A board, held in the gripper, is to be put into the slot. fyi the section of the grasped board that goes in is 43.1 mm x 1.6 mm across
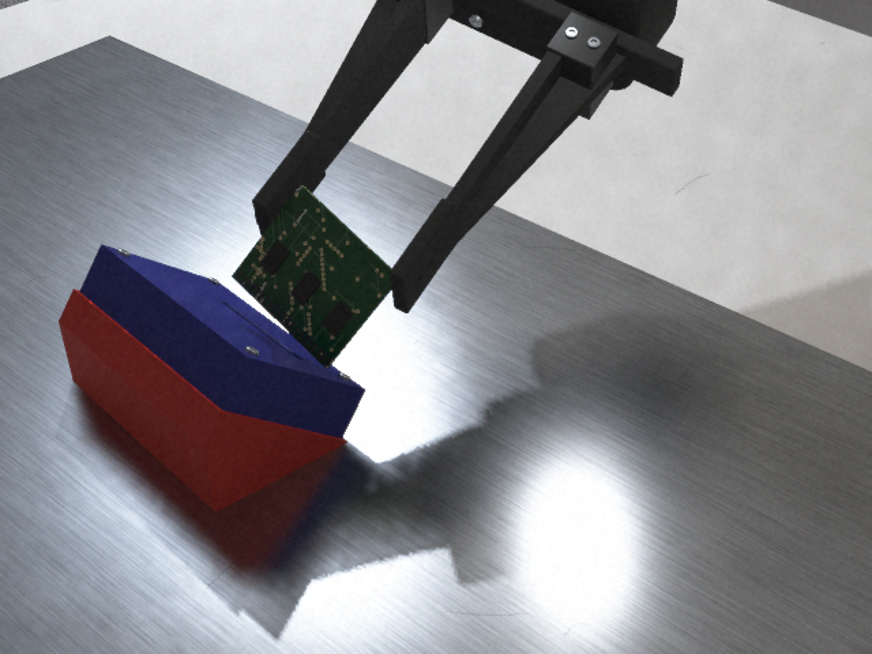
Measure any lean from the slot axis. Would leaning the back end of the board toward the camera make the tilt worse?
Yes

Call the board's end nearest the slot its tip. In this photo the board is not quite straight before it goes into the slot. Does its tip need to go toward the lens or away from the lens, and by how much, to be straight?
Toward the lens, 12°

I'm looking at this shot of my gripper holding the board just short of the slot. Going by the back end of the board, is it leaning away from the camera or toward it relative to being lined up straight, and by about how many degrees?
Toward the camera, 12°

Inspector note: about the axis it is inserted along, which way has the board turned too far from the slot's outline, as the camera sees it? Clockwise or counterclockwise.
counterclockwise

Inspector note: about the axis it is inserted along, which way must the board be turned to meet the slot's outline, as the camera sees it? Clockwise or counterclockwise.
clockwise

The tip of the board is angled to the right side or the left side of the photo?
It is angled to the left side.

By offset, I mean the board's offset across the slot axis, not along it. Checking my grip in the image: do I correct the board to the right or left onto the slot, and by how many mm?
Left, 3.9 mm
